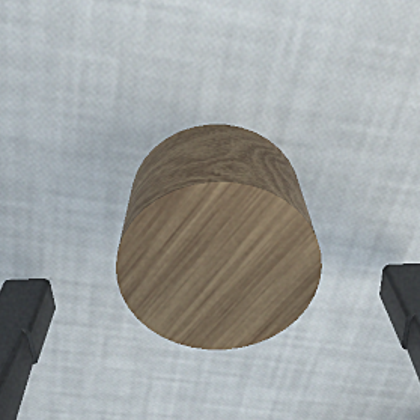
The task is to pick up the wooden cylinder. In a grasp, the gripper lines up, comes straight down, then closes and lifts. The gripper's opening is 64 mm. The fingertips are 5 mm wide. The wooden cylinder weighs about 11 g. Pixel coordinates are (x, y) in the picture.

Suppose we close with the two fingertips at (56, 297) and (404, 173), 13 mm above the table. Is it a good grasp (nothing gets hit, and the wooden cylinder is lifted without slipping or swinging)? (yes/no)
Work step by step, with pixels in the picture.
Way in: clear.
The fingers overlap it by 9 mm from their tips.
Width at the pads: 32 mm
Once gripped, the pads press on it head-on.
Weight: about 11 g
Center of mass: (217, 235), 1 mm horizontally from the middle of where it's gripped
The pads can hold that.
Answer: yes
